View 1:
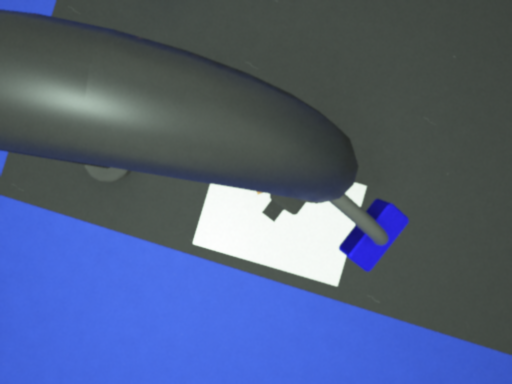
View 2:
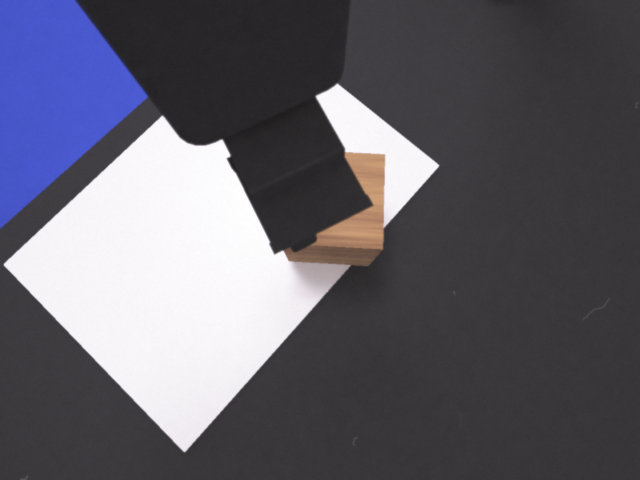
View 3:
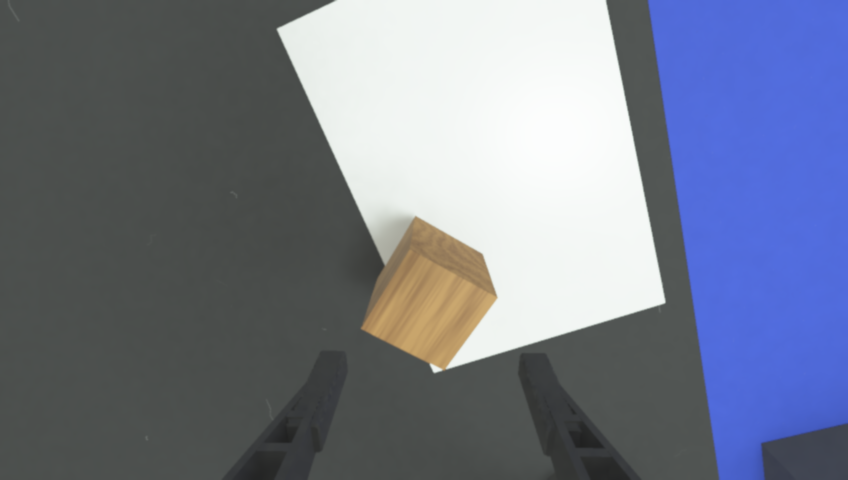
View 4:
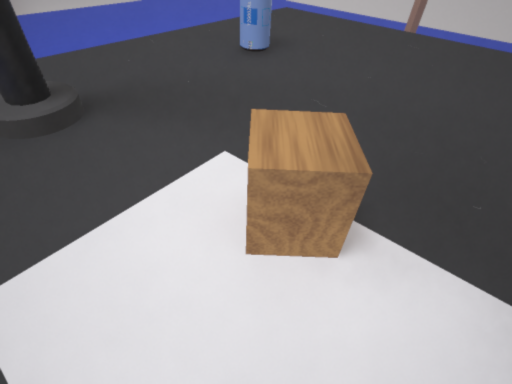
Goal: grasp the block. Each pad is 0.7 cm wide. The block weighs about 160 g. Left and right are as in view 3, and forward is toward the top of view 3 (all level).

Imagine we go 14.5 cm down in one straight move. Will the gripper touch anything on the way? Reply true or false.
false
